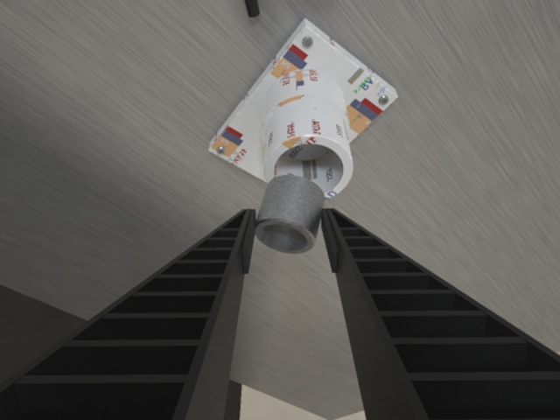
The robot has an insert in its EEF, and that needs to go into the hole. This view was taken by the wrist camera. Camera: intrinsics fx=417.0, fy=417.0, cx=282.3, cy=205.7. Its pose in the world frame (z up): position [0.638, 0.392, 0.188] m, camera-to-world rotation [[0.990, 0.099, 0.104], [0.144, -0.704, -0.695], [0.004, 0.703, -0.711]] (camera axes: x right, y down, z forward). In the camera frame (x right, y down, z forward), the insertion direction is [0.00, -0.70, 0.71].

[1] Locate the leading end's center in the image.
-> [295, 194]

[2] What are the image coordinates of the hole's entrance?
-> [308, 172]

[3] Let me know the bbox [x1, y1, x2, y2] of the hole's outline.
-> [273, 143, 343, 197]

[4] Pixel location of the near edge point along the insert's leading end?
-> [292, 175]

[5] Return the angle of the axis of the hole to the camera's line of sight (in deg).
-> 40.2

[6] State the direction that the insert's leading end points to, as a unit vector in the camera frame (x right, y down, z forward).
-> [0.23, -0.80, 0.56]

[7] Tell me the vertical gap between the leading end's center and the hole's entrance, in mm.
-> 11.9

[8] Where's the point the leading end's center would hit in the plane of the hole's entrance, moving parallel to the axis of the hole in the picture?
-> [295, 176]

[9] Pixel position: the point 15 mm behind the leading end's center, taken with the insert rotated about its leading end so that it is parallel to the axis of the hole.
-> [296, 219]

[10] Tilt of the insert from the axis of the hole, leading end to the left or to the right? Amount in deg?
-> 14.4 degrees right

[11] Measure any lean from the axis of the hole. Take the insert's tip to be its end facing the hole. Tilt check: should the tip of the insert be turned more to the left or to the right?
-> left

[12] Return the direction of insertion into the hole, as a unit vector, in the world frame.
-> [0.00, 0.00, -1.00]

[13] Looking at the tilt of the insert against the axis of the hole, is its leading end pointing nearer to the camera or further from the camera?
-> nearer

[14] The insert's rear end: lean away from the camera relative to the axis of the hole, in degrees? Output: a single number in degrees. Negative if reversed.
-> 9.4

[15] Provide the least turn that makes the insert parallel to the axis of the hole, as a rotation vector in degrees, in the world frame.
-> [-12, 12, 0]

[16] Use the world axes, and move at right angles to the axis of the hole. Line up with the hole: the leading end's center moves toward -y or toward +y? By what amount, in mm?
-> 3.2 mm +y

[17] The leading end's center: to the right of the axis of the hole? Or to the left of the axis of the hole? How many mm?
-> 6.2 mm left

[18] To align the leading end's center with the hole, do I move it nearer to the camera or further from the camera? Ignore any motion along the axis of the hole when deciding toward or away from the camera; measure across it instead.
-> nearer
